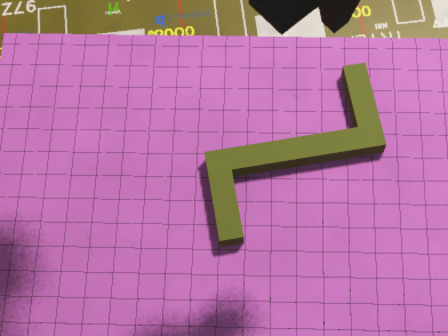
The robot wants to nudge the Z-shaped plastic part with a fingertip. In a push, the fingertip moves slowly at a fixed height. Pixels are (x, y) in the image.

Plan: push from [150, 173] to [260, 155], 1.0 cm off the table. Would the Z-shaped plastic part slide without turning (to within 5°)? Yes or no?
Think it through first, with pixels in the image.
In the image, it goes mostly right.
The center of mass is at [294, 152].
The push's line passes through the center of mass.
Pushing right, through the center of mass, slides it with almost no turn.
Answer: Yes
